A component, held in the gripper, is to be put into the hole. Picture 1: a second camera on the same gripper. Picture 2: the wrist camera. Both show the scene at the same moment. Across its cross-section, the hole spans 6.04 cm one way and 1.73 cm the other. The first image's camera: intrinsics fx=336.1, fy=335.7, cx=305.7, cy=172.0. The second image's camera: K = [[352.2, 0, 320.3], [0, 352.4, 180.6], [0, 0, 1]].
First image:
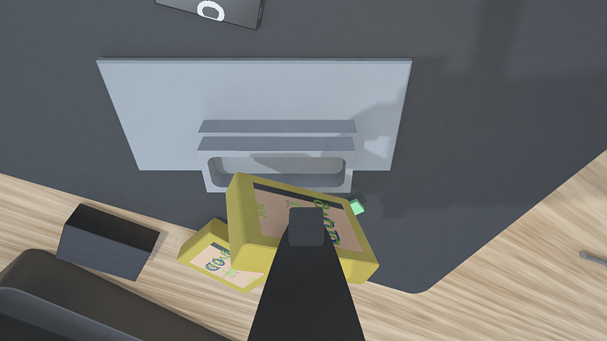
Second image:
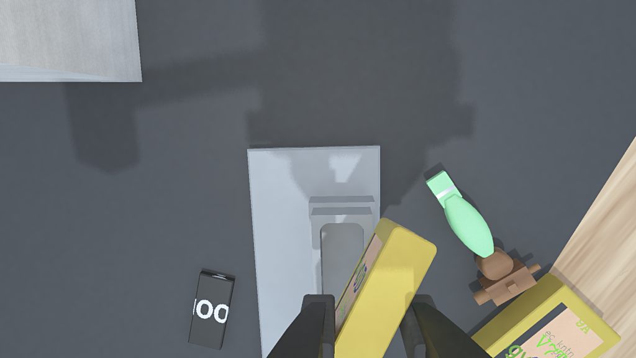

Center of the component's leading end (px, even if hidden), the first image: (291,197)
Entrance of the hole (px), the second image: (343,293)
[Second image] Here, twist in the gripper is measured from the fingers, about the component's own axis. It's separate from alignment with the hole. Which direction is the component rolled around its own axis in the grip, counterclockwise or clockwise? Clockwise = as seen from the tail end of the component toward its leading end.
Clockwise
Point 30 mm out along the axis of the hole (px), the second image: (343,341)
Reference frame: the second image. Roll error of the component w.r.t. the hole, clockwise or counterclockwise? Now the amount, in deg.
28.2 degrees clockwise
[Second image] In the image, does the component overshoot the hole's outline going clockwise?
Yes.
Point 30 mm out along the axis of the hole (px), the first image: (272,222)
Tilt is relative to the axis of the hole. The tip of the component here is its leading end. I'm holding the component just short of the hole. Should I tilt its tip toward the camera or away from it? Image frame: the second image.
Toward the camera.
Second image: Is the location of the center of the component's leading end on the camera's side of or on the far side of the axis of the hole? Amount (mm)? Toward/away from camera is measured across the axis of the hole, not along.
5.8 mm to the camera's side
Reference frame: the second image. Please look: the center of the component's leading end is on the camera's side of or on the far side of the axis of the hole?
Camera's side
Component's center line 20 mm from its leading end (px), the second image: (366,306)
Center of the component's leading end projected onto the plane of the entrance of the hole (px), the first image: (291,186)
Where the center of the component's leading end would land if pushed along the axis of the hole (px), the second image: (362,280)
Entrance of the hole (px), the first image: (277,172)
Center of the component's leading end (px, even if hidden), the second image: (363,289)
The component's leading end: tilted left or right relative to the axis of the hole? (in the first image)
Left
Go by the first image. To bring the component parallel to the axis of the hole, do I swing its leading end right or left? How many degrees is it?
13.1 degrees right
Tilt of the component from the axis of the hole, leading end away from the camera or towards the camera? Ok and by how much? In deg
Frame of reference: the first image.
1.4 degrees away
